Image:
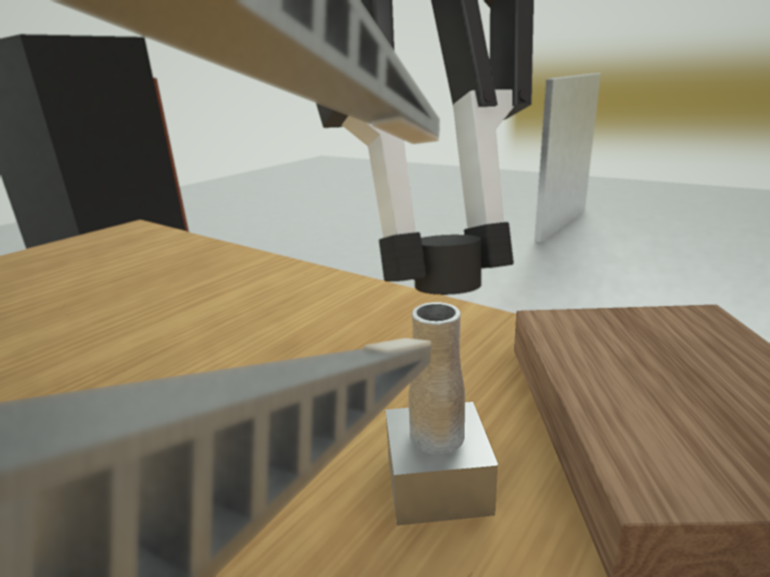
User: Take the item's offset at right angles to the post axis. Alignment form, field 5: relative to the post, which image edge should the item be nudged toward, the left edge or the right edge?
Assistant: Left edge

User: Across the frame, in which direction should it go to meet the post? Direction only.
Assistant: left

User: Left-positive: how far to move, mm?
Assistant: 4.6 mm

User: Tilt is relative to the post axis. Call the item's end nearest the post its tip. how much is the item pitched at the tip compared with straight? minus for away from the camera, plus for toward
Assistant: +8.8°

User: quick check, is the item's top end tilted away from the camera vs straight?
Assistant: yes

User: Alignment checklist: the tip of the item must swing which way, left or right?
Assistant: left

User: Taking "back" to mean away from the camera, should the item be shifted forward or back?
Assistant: back

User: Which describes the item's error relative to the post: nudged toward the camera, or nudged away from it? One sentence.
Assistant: It's nudged toward the camera.

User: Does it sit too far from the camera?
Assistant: No.
